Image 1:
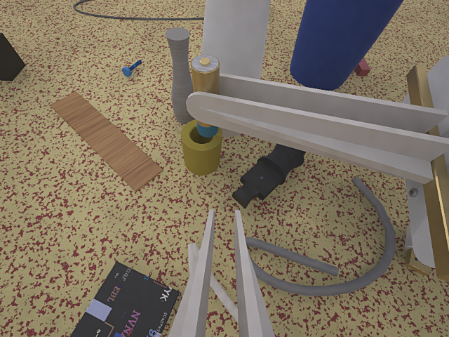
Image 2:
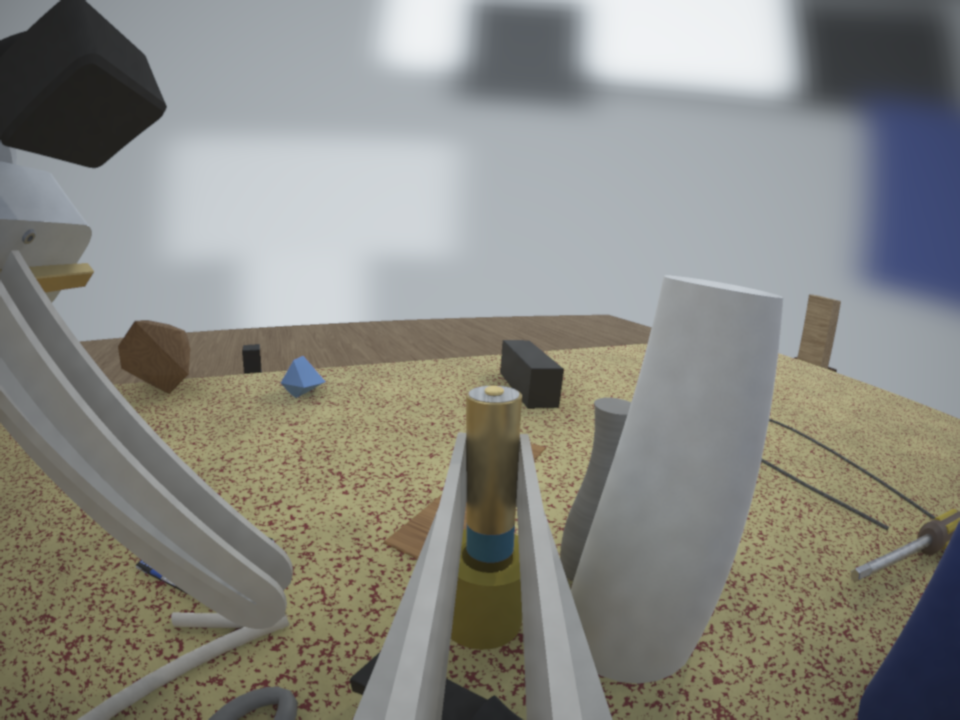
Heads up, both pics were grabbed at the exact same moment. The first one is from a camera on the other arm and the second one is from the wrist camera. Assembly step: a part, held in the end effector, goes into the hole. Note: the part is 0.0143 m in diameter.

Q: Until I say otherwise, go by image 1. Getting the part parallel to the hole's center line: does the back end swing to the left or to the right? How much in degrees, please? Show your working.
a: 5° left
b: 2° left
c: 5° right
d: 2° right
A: Tip at [208, 129]
50 mm back along its center line: [205, 62]
If it were straight, that would be at [209, 60]
The difference has a component of 4.3 px to the left
At about 2.05 px/mm, that's 4.3 / 2.05 = 2.1 mm
Its back end leans asin(2.1 / 50) = 2° that way, so its tip points to the right
Final answer: d

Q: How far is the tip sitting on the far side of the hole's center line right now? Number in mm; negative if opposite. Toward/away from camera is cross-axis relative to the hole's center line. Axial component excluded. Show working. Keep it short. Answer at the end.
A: Image 1: tip at [208, 129], hole at [201, 134]
Image 2: tip at [490, 548], hole at [487, 554]
Let g be the gap along the axis, d the offset away from image 1's camera, and s the offset to the right in image 1
s ≈ 4.3 mm
In image 1 it looks 3.2 mm out along the axis: 0.65 g + 0.76 d - 0.02 s = 3.2
In image 2 it looks 0.5 mm across the axis (right is positive): 0.94 d + 0.35 s = 0.5
Solving: g = 6.3 mm, d = -1.1 mm
Final answer: -1.1

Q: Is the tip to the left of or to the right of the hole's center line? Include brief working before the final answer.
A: Tip at [208, 129], hole at [201, 134]
Gap along the axis ≈ 6.2 mm
Pushed straight in, it lands at [207, 135]
Its miss has a component of 6.1 px to the right
Scale that way ≈ 1.42 px/mm
Offset = 6.1 / 1.42 = 4.3 mm
Final answer: right

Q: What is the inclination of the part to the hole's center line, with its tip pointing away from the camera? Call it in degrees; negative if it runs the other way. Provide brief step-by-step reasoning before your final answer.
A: If it were straight, the part would be seen about 42° from end-on
It's seen about 39° from end-on
Its back end leans 42 - 39 = 3° nearer to the camera, so its tip points further from the camera
Final answer: +3
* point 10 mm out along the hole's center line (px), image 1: [201, 124]
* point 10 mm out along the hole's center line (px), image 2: [490, 530]
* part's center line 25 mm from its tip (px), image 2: [492, 478]
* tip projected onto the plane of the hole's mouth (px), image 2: [488, 563]

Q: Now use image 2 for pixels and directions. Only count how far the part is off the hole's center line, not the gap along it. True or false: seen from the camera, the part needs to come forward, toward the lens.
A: False

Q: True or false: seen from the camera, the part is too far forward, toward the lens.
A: True
